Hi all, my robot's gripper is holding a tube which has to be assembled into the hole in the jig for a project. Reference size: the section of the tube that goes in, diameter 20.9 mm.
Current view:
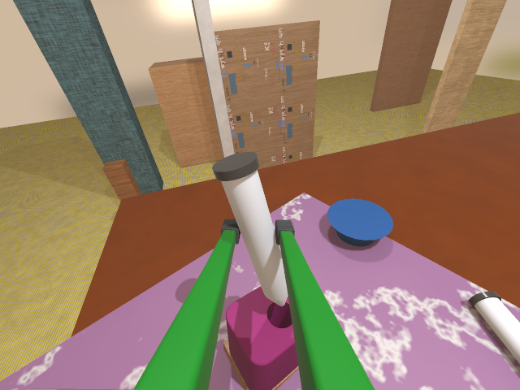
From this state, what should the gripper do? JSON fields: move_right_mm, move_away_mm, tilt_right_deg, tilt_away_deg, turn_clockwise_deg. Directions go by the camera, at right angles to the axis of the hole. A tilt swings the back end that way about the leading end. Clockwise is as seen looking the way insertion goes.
{"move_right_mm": 0.2, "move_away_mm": -0.8, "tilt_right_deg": 16, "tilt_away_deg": 0, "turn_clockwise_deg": 0}
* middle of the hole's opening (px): (280, 314)
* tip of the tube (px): (281, 303)
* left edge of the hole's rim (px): (266, 311)
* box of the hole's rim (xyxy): [266, 301, 294, 328]
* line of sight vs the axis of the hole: 31°
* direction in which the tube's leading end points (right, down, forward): [0.25, 0.84, 0.47]
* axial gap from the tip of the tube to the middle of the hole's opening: 13.4 mm
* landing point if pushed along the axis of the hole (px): (280, 312)
